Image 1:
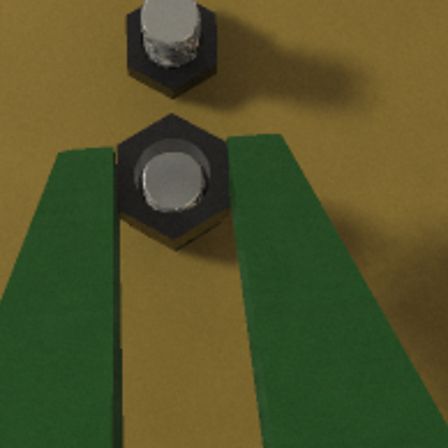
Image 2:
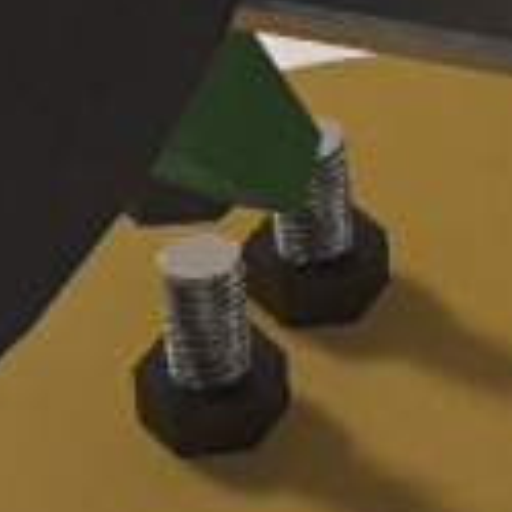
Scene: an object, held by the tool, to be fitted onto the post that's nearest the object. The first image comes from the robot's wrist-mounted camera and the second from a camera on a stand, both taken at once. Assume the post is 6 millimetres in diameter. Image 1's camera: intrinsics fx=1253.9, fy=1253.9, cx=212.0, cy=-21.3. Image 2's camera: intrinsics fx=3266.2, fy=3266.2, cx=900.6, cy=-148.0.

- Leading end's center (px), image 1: [173, 187]
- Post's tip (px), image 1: [173, 178]
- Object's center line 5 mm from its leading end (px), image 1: [172, 175]
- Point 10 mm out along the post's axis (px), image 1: [171, 162]
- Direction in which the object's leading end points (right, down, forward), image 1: [-0.01, 0.36, 0.93]
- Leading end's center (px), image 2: [179, 191]
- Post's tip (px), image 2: [199, 255]
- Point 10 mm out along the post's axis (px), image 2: [187, 139]
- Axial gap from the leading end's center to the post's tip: 6.8 mm
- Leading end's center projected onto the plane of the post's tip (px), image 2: [187, 269]
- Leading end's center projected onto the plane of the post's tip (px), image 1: [174, 197]
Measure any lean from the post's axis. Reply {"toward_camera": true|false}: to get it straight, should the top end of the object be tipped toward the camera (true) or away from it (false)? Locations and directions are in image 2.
{"toward_camera": true}
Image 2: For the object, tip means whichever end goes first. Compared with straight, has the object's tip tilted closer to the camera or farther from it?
Closer to the camera.
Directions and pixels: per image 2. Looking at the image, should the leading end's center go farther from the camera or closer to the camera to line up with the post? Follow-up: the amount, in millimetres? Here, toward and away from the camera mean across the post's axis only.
Farther, 1.5 mm
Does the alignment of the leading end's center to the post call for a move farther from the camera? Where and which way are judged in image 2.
Yes
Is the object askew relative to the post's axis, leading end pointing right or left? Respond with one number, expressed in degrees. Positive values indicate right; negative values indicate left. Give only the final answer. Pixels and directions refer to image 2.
-2
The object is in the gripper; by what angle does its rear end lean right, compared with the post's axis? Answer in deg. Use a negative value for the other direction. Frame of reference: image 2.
2
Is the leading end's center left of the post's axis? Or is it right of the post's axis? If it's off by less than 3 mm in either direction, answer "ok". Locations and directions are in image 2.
ok
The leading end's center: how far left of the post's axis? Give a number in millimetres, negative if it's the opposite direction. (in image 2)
0.9
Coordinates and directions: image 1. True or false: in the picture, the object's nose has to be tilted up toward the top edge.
True
